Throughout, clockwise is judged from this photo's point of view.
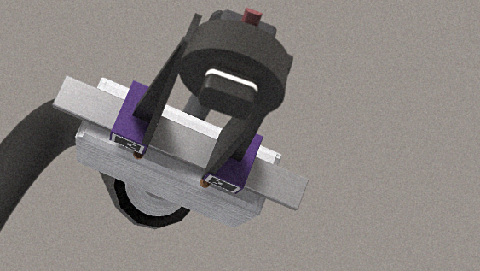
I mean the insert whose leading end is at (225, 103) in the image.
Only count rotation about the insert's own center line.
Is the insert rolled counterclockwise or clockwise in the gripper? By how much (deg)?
4.7 degrees counterclockwise

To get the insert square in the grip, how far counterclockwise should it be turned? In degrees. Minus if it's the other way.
-4.7

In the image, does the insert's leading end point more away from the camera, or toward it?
Toward
